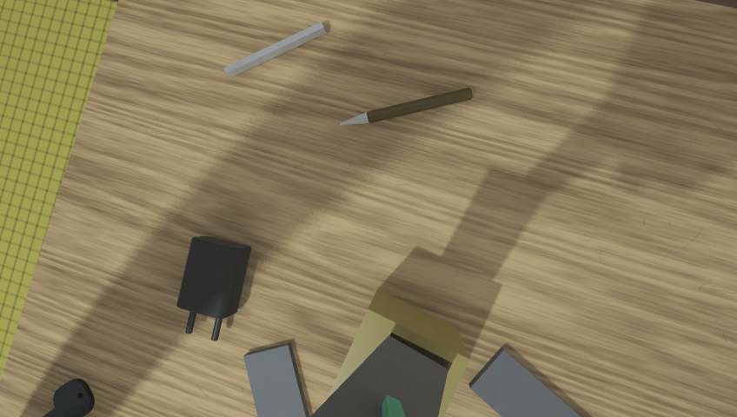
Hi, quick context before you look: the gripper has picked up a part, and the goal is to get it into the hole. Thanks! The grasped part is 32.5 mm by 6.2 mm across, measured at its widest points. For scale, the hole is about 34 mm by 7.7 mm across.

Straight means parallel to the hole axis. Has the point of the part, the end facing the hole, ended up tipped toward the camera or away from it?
Away from it
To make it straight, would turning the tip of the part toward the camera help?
Yes
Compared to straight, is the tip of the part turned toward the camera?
No
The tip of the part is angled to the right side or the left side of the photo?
It is angled to the right side.
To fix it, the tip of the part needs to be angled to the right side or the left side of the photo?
It needs to be angled to the left side.
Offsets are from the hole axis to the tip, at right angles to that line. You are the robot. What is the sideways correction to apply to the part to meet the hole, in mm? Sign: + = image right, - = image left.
+2 mm
